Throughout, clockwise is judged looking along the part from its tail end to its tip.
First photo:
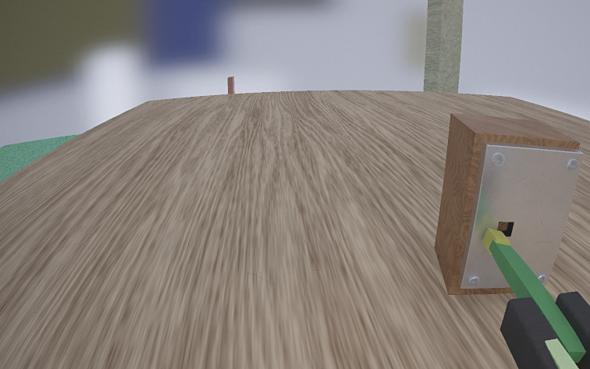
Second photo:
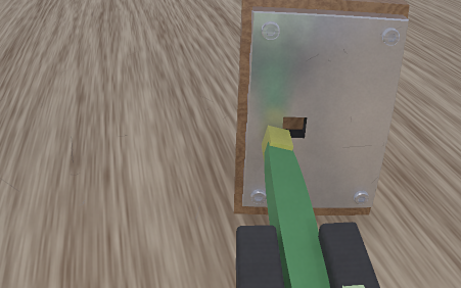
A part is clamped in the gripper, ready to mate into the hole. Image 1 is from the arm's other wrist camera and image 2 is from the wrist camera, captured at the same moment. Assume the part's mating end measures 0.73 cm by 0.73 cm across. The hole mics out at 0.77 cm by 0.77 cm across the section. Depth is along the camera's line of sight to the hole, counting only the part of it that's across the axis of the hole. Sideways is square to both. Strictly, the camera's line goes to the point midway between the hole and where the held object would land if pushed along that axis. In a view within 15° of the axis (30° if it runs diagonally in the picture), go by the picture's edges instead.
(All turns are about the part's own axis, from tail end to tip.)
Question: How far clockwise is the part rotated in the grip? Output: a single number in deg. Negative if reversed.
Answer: 14.9
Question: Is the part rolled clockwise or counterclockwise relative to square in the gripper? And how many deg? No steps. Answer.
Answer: clockwise, 14.9 degrees
